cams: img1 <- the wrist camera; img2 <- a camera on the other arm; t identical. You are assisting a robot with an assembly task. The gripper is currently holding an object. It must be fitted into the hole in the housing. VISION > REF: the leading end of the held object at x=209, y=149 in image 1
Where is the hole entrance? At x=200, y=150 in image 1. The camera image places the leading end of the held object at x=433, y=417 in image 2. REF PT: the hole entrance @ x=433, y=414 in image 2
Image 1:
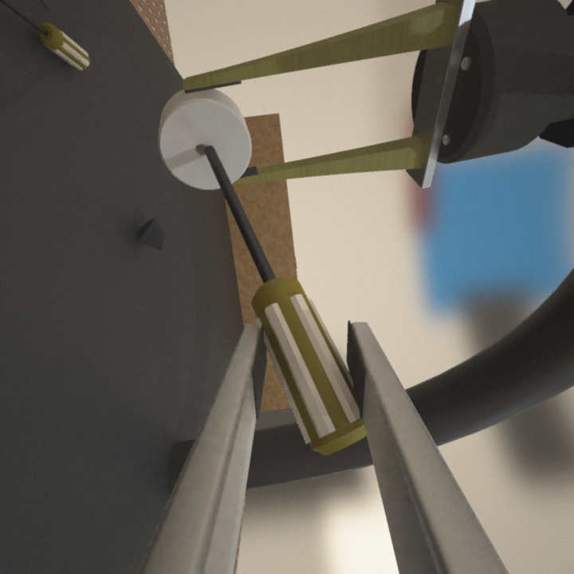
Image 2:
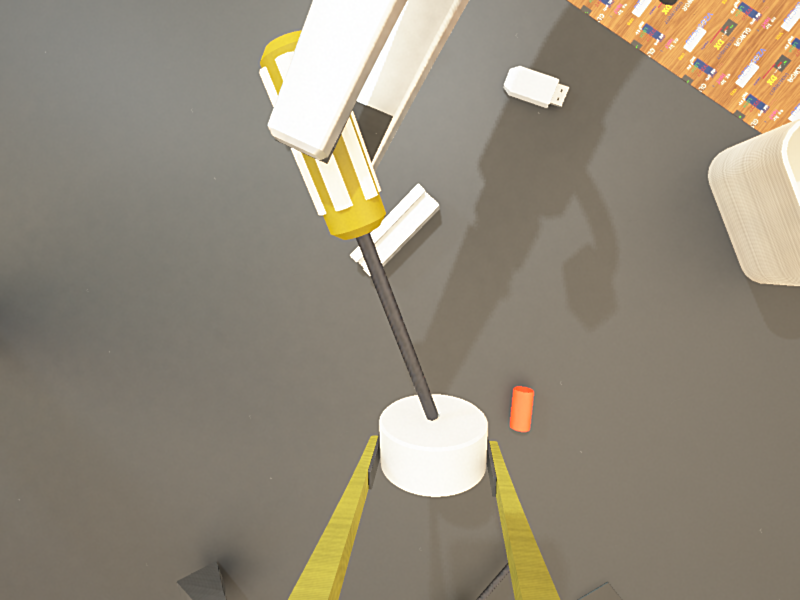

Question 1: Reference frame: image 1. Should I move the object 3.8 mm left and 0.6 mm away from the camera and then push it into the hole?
No. Tilt the object's tail end 13° left and 15° toward the camera, pivoting on its tip. Roll it 8° counterclockwise, as seen from its tail end. Then make that move, and push it straight in.

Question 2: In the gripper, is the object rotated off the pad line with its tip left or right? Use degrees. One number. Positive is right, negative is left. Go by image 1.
-23

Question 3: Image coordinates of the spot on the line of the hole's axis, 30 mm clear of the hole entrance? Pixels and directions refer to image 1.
x=203, y=181

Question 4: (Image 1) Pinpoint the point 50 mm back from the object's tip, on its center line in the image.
x=246, y=229

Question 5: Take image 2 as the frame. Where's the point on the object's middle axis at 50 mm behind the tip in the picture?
x=390, y=307

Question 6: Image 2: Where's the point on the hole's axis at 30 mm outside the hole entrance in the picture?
x=433, y=344

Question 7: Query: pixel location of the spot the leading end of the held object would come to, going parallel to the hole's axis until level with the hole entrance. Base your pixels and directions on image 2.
x=433, y=419

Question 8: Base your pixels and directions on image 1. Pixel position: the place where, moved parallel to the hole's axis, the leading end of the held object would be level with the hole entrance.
x=209, y=148

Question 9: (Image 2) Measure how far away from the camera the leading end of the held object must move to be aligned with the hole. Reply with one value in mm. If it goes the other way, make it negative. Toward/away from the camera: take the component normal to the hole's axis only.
3.9

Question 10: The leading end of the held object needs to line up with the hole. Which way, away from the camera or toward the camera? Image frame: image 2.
Away
